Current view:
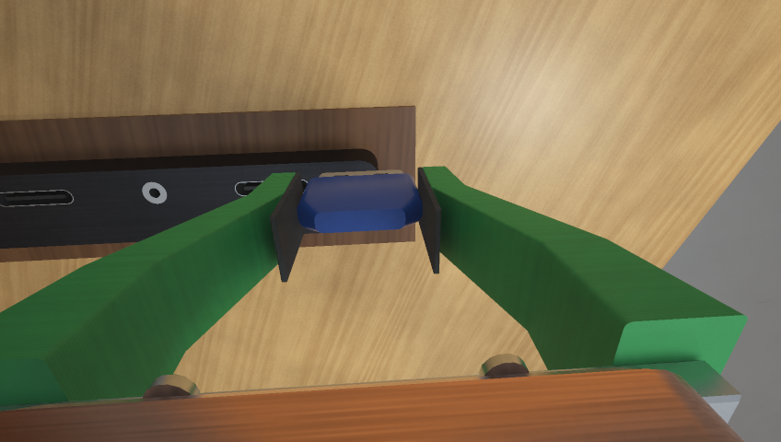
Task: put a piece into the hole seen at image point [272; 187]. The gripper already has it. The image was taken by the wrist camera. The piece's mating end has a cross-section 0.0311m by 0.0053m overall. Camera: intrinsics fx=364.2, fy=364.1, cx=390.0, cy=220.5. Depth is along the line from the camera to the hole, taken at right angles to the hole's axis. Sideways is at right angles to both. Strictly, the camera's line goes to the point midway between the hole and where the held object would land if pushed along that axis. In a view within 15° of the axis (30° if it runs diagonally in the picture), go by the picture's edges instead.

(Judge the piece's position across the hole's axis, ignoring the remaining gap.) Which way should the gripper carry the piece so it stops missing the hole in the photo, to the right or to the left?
It should carry it to the left.
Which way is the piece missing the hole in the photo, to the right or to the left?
It's missing it to the right.
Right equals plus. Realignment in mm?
-30.4 mm
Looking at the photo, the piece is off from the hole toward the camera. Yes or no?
Yes
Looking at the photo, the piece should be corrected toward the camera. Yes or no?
No
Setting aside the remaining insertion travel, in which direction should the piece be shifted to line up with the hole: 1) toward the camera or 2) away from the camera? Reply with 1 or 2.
2
